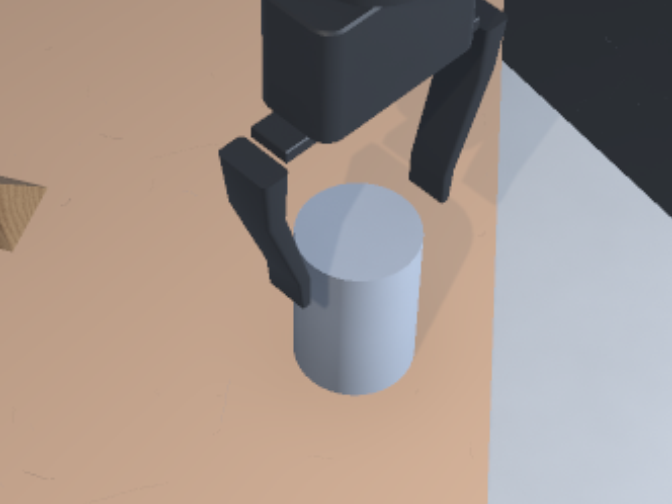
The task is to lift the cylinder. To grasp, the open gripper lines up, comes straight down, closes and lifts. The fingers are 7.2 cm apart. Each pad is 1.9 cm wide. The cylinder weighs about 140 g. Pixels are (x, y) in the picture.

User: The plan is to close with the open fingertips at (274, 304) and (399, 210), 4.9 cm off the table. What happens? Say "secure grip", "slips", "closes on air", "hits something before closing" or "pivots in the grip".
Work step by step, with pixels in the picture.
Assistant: Way in: clear.
The fingers overlap it by 2.6 cm from their tips.
Width at the pads: 5.0 cm
Once gripped, the pads press on it about 5° from head-on.
Weight: about 140 g
Center of mass: (356, 290), 1.1 cm horizontally from the middle of where it's gripped
The pads can hold that.
Answer: secure grip
